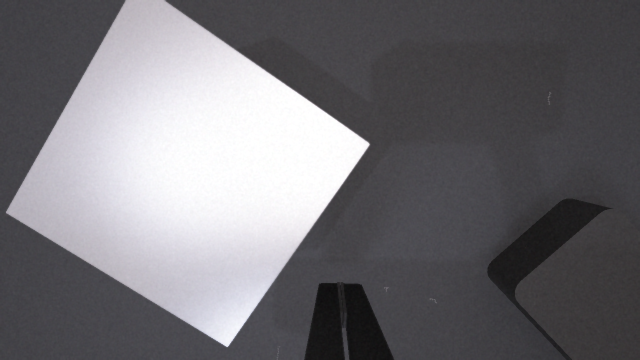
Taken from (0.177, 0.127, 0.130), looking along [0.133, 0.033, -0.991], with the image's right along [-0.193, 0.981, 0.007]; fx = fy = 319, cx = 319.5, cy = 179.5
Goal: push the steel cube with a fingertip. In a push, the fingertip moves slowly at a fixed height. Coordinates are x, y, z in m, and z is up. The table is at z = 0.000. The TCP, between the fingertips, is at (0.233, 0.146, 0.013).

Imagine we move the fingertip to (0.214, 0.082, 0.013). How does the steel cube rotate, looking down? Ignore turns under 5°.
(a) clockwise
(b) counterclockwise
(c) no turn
a

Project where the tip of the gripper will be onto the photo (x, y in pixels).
(181, 209)

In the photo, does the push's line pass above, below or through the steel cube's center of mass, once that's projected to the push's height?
Below it

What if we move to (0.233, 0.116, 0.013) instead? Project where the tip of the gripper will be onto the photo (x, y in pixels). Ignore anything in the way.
(262, 274)

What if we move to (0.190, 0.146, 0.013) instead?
(363, 179)

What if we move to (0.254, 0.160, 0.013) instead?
(362, 343)
